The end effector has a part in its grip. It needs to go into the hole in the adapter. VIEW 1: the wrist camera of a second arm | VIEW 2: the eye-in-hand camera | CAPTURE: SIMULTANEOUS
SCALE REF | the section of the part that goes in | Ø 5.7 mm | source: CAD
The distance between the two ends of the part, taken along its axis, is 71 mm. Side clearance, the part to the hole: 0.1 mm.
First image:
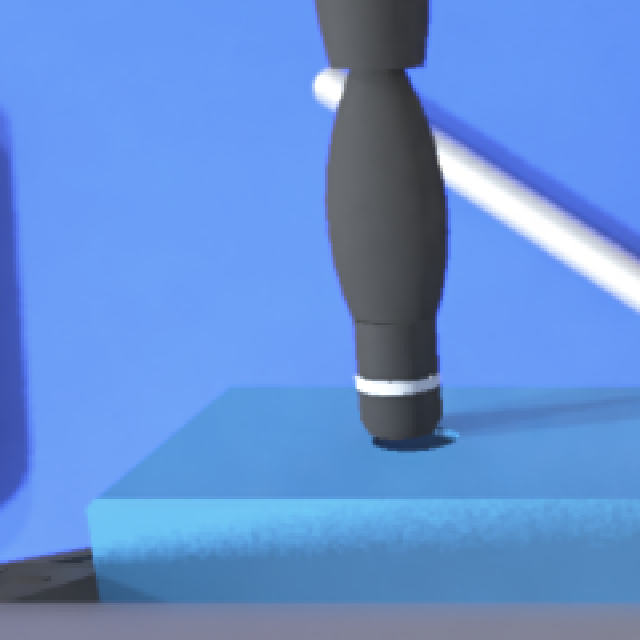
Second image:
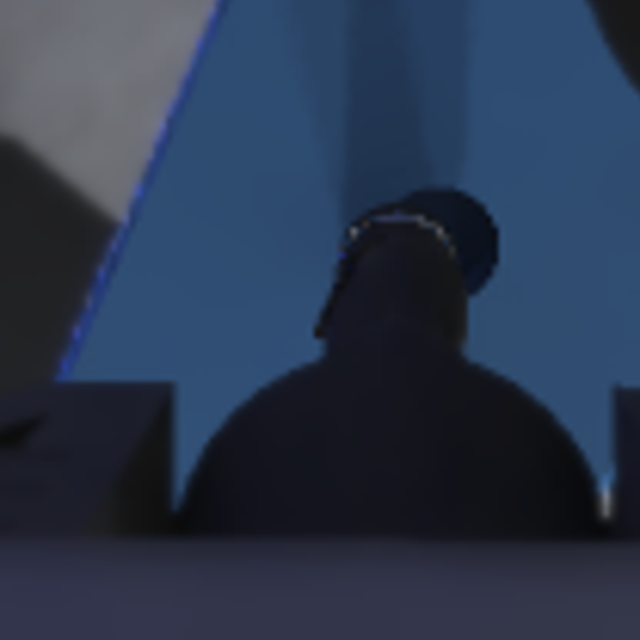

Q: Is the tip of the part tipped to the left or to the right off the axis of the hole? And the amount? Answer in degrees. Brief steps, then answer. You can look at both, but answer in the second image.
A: Tip at (397, 257)
30 mm back along its center line: (394, 427)
If it were straight, that would be at (395, 429)
The difference has a component of 1.2 px to the left
At about 25.52 px/mm, that's 1.2 / 25.52 = 0.0 mm
Its rear end leans asin(0.0 / 30) = 0° that way
Final answer: 0 degrees
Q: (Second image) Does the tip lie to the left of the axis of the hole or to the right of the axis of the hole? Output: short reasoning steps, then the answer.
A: Tip at (397, 257), hole at (438, 247)
Gap along the axis ≈ 0.2 mm
Pushed straight in, it lands at (397, 256)
Its miss has a component of 41.0 px to the left
Scale that way ≈ 20.82 px/mm
Offset = 41.0 / 20.82 = 2.0 mm
Final answer: left
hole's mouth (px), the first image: (415, 438)
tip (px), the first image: (402, 429)
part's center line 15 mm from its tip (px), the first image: (387, 216)
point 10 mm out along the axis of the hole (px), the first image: (405, 297)
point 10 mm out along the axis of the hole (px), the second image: (440, 296)
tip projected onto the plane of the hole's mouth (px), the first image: (402, 431)
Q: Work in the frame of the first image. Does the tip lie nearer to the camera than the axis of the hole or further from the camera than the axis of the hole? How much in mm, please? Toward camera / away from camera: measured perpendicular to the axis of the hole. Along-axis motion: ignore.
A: 1.8 mm further
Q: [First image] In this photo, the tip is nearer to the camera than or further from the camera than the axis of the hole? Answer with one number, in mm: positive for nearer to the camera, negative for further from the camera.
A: -1.8
